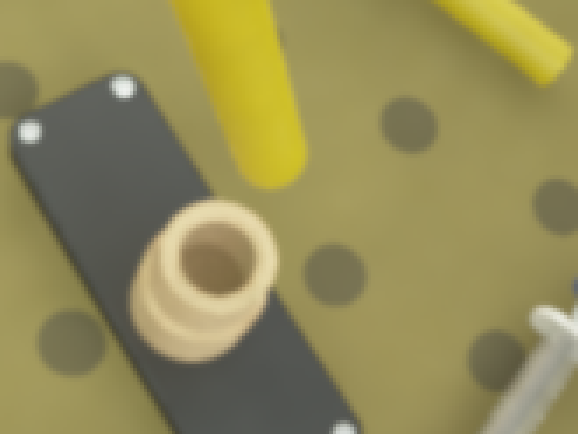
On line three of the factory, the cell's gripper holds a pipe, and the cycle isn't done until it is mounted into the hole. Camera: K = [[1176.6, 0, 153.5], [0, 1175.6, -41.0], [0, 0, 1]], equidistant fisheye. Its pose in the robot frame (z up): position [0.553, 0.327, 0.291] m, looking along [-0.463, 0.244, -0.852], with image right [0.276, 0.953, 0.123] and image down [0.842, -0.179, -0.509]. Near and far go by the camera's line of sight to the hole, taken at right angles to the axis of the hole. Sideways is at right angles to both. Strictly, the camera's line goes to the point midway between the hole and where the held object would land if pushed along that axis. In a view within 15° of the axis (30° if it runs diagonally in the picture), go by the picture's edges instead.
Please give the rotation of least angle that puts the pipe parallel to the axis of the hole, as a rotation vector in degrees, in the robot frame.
[-18, 6, 0]
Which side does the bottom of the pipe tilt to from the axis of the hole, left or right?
right
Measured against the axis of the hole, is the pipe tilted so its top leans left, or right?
left
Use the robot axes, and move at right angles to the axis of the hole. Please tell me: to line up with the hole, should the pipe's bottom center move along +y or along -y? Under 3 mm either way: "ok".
-y
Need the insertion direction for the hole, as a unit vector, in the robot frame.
[0.00, 0.00, -1.00]
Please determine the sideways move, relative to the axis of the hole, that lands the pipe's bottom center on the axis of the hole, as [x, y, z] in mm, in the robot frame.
[12.0, -10.8, 0.0]
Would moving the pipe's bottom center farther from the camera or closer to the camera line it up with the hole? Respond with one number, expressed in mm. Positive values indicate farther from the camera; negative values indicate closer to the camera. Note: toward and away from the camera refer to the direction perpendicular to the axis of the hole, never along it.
-16.0
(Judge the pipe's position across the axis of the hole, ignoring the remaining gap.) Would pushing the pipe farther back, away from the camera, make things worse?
Yes
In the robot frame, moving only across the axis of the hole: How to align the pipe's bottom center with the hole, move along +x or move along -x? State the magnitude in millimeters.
+x, 12.0 mm
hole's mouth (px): [219, 256]
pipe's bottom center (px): [271, 155]
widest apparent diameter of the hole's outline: 81 px
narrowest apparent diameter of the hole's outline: 76 px
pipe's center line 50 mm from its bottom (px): [231, 35]
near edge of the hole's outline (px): [198, 289]
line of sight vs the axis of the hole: 19°
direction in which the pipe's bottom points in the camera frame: [0.21, 0.51, 0.83]
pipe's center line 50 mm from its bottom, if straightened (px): [340, 36]
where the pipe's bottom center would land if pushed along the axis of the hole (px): [251, 189]
